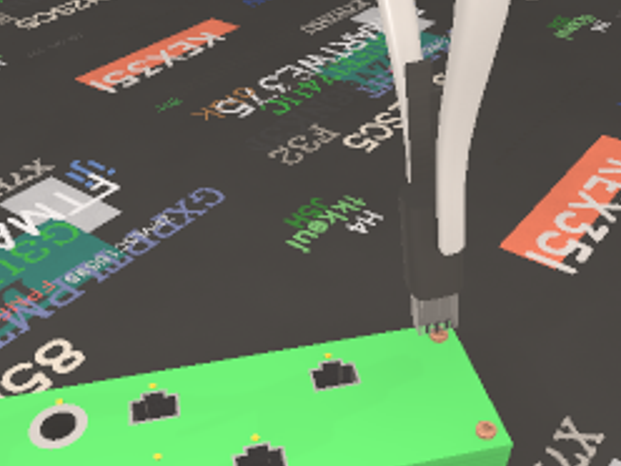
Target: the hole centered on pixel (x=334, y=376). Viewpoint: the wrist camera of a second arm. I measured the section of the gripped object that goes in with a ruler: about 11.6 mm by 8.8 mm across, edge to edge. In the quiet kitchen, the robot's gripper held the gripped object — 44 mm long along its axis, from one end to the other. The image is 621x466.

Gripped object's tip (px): (435, 325)
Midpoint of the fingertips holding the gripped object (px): (435, 230)
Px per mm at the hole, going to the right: 3.4
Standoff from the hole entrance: 12.1 mm
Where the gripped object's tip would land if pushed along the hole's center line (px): (431, 354)
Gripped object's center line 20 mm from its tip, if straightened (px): (442, 271)
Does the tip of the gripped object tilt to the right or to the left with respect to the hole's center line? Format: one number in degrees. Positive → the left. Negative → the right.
-7.4
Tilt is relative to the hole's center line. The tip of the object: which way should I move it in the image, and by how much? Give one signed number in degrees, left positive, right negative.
7.4°
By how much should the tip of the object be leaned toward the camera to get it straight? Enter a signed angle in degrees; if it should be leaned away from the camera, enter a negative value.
-2.1°
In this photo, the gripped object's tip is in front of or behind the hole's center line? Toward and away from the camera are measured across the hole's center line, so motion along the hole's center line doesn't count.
Behind
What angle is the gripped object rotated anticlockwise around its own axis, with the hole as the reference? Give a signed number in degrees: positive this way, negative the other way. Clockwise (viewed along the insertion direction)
-2.1
